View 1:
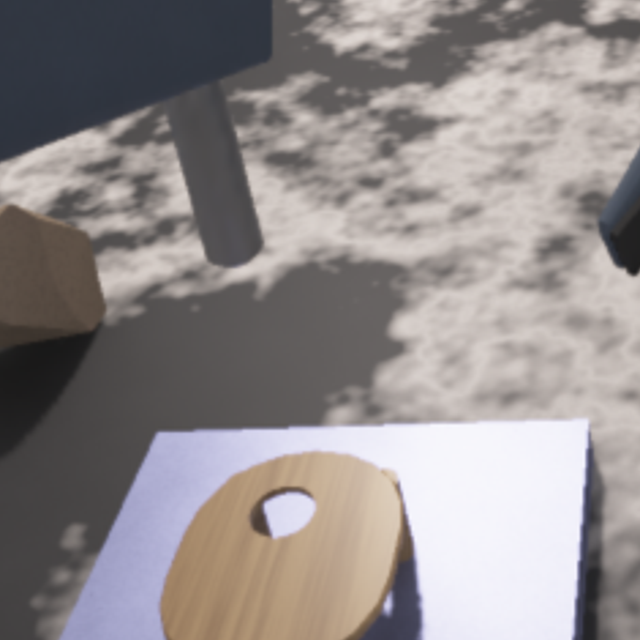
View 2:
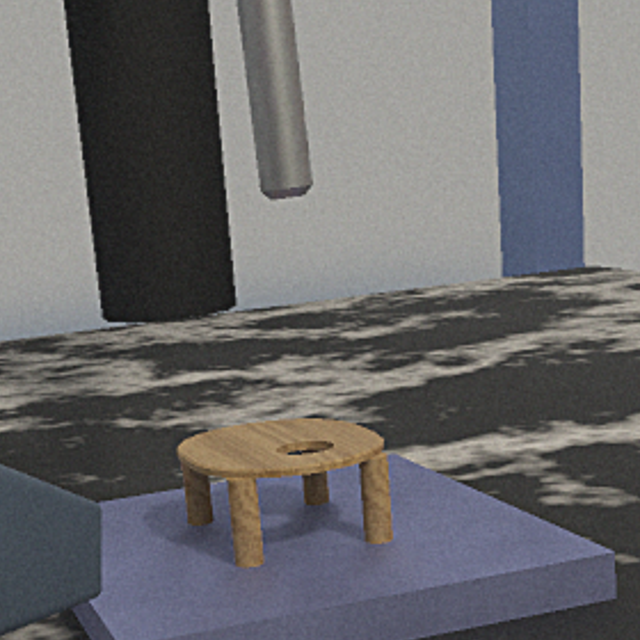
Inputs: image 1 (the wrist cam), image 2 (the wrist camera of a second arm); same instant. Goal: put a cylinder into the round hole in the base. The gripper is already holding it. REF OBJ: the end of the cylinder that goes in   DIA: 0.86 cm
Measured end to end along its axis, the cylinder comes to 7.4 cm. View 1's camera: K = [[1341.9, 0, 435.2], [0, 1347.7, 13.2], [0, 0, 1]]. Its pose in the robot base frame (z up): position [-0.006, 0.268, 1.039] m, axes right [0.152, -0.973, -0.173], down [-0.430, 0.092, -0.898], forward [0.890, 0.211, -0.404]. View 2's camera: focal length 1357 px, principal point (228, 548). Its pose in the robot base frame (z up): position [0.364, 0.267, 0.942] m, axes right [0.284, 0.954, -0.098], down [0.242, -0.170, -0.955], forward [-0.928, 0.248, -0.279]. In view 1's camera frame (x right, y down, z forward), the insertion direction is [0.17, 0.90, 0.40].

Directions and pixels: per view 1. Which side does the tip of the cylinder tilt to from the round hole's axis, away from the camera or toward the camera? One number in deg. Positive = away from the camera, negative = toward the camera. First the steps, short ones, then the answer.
Tip at (236, 256)
20 mm back along its center line: (205, 139)
If it were straight, that would be at (203, 137)
The difference has a component of 2.8 px toward the camera
At about 3.25 px/mm, that's 2.8 / 3.25 = 0.9 mm
Its rear end leans asin(0.9 / 20) = 3° that way, so its tip points away from the camera
So: +3
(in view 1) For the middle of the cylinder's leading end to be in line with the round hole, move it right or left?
left
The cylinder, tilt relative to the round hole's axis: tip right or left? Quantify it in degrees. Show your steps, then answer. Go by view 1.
Tip at (236, 256)
20 mm back along its center line: (205, 139)
If it were straight, that would be at (203, 137)
The difference has a component of 1.7 px right
At about 7.33 px/mm, that's 1.7 / 7.33 = 0.2 mm
Its rear end leans asin(0.2 / 20) = 1° that way, so its tip points left
So: left, 1°
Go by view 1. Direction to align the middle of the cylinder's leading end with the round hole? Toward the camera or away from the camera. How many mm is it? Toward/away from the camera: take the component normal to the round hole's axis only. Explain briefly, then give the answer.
View 1: tip at (236, 256), round hole at (282, 511)
View 2: tip at (287, 197), round hole at (304, 447)
Let g be the gap along the axis, d the offset away from view 1's camera, and s the offset to the right in view 1
s ≈ 3.9 mm
In view 1 it looks 35.2 mm out along the axis: 0.74 g + 0.67 d - 0.01 s = 35.2
In view 2 it looks 40.7 mm out along the axis: 0.98 g - 0.15 d - 0.15 s = 40.7
Solving: g = 42.9 mm, d = 5.2 mm
So: toward, 5.2 mm
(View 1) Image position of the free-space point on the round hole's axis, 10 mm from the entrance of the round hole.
(267, 461)
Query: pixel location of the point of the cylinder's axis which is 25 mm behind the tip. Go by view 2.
(268, 36)
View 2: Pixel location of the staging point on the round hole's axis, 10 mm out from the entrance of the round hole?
(300, 391)
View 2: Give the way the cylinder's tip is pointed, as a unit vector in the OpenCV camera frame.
[0.14, 0.96, 0.26]
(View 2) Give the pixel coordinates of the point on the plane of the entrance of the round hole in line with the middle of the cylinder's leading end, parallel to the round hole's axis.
(309, 454)
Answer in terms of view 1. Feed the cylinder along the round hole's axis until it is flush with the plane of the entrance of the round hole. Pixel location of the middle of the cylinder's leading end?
(300, 481)
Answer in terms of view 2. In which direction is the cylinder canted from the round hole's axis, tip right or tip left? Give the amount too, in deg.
right, 2°
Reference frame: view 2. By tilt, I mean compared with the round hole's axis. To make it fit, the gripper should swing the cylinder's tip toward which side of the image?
Left
